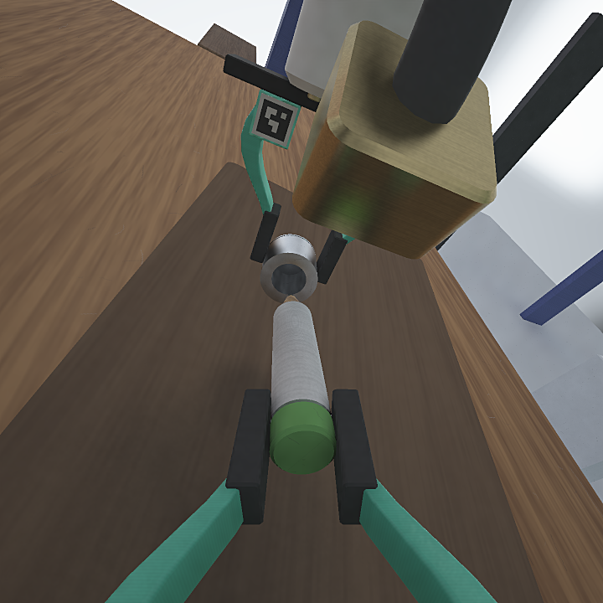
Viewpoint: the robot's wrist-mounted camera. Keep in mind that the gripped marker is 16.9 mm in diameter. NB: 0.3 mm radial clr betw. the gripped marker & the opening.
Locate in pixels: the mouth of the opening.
(288,279)
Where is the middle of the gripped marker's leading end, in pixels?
(290,294)
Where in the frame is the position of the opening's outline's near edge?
(289,263)
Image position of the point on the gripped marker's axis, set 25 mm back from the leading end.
(292,317)
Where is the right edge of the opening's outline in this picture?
(306,280)
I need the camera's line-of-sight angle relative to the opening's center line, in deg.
28
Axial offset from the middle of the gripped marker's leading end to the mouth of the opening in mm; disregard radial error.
1.1 mm
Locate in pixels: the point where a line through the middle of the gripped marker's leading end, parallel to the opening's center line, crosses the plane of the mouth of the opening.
(290,293)
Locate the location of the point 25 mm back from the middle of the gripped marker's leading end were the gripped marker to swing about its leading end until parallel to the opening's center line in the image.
(288,322)
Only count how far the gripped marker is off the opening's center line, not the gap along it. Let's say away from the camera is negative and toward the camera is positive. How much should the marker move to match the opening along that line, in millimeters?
+8.0 mm
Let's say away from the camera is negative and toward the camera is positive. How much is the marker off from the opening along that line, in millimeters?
-8.0 mm
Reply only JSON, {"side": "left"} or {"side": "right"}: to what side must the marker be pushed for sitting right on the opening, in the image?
{"side": "left"}
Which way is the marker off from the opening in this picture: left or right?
right
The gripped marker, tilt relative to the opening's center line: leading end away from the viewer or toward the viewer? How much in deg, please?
7° away
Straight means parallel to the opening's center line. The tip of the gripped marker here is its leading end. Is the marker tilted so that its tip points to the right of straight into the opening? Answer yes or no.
no
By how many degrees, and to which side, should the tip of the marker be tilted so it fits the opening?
3° to the right
